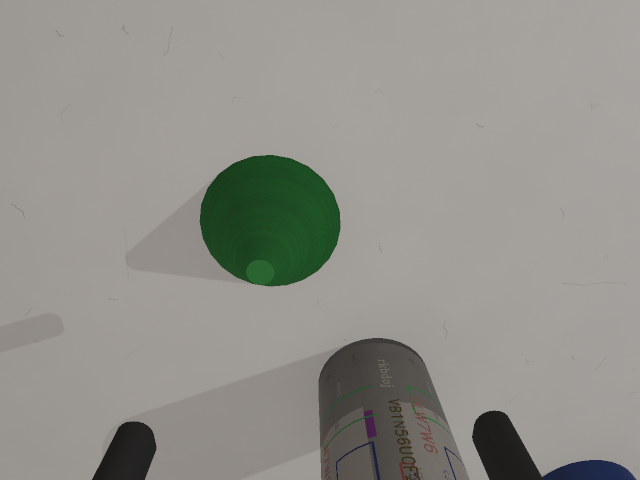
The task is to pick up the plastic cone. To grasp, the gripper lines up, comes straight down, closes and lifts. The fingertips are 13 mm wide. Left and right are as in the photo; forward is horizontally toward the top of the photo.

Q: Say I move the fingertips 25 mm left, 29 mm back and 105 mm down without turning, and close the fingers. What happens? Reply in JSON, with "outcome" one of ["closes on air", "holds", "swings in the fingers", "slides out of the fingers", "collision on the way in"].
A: {"outcome": "closes on air"}

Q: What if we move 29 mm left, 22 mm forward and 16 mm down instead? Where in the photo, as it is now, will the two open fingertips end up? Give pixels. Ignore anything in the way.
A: [55, 332] and [359, 325]

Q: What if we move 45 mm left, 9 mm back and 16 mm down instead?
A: [26, 419] and [302, 411]

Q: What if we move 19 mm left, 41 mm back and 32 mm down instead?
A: [147, 450] and [374, 443]

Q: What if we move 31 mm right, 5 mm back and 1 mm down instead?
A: [277, 446] and [582, 437]

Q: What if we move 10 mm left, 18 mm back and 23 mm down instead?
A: [156, 422] and [410, 414]

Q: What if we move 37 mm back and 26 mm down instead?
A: [195, 455] and [432, 448]
